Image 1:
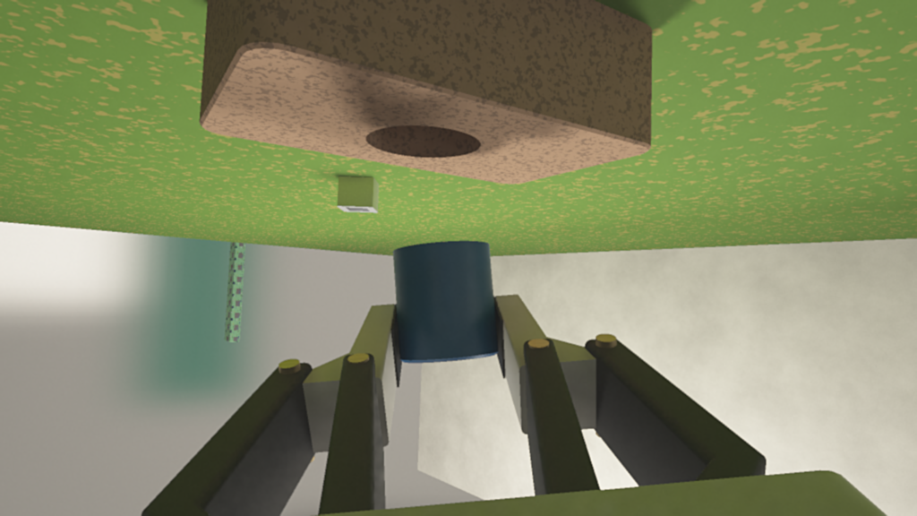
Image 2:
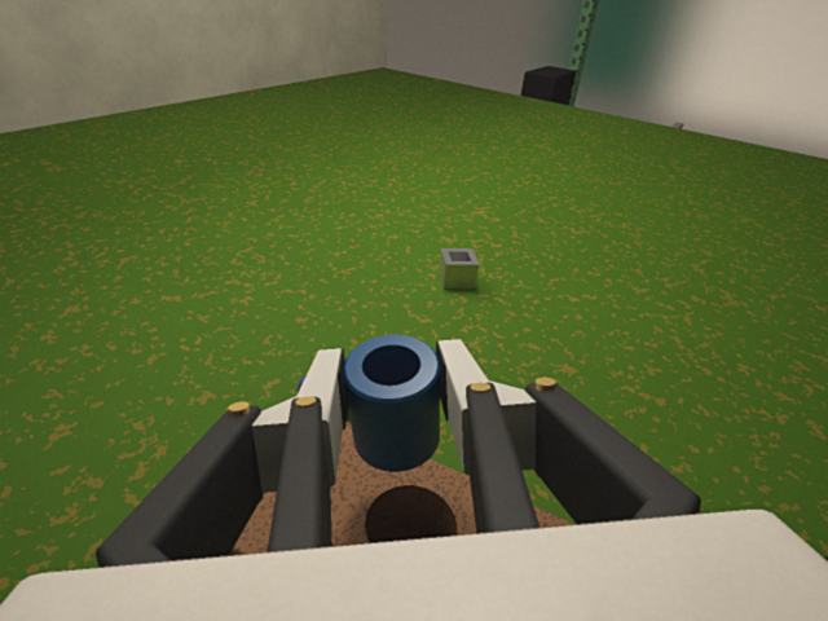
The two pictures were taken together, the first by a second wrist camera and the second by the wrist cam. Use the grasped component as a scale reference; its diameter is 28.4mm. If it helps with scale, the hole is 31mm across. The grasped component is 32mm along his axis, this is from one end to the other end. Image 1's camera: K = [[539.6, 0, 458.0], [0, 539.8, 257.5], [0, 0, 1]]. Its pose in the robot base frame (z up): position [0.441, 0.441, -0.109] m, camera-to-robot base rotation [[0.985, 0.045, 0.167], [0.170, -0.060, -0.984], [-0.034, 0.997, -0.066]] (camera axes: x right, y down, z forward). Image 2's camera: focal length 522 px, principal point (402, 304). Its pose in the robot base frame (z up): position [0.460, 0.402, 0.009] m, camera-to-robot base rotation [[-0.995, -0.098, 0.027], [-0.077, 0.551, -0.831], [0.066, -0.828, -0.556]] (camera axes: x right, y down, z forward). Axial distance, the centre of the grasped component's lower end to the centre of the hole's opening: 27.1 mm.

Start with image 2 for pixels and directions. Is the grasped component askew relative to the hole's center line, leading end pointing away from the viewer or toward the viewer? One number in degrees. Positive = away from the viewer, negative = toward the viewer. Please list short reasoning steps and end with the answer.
Leading end at (396, 434)
30 mm back along its center line: (391, 368)
If it were straight, that would be at (402, 365)
The difference has a component of 4.4 px toward the viewer
At about 2.23 px/mm, that's 4.4 / 2.23 = 2.0 mm
Its rear end leans asin(2.0 / 30) = 4° that way, so its leading end points away from the viewer
Answer: 4

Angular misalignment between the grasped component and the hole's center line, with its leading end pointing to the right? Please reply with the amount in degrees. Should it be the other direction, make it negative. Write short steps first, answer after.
Leading end at (396, 434)
30 mm back along its center line: (391, 368)
If it were straight, that would be at (402, 365)
The difference has a component of 10.4 px to the left
At about 3.39 px/mm, that's 10.4 / 3.39 = 3.1 mm
Its rear end leans asin(3.1 / 30) = 6° that way, so its leading end points to the right
Answer: 6

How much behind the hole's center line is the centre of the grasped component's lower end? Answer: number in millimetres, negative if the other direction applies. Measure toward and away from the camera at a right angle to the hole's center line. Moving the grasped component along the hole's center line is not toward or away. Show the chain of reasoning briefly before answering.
Image 2: leading end at (396, 434), hole at (411, 524)
Image 1: leading end at (441, 248), hole at (423, 143)
Let g be the gap along the axis, d the offset away from image 2's camera, and s the offset to the right in image 2
s ≈ -7.9 mm
In image 2 it looks 26.1 mm out along the axis: 0.55 g + 0.83 d + 0.03 s = 26.1
In image 1 it looks 30.0 mm out along the axis: 0.96 g + 0.27 d - 0.03 s = 30.0
Solving: g = 27.1 mm, d = 13.7 mm
Answer: 13.7

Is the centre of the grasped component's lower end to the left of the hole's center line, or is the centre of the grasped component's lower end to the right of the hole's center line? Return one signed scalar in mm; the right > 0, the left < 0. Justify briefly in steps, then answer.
Leading end at (396, 434), hole at (411, 524)
Gap along the axis ≈ 27.1 mm
Pushed straight in, it lands at (392, 487)
Its miss has a component of 22.8 px to the left
Scale that way ≈ 2.89 px/mm
Offset = 22.8 / 2.89 = 7.9 mm
Answer: -7.9

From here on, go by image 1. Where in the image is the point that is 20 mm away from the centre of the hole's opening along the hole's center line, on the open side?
(420, 216)

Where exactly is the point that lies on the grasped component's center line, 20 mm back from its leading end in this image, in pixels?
(446, 316)

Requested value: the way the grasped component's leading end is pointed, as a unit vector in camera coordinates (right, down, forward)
[-0.08, -0.99, 0.11]

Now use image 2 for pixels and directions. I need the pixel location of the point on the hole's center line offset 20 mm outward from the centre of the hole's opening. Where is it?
(416, 486)

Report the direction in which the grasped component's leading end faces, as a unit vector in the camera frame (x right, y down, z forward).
[0.04, 0.80, 0.60]

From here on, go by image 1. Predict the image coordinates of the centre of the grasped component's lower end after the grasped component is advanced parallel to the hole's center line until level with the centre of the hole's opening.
(444, 157)

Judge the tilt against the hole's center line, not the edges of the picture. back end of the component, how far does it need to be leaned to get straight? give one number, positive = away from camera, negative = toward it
+3°

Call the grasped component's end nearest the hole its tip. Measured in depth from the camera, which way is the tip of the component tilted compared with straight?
Away from the camera
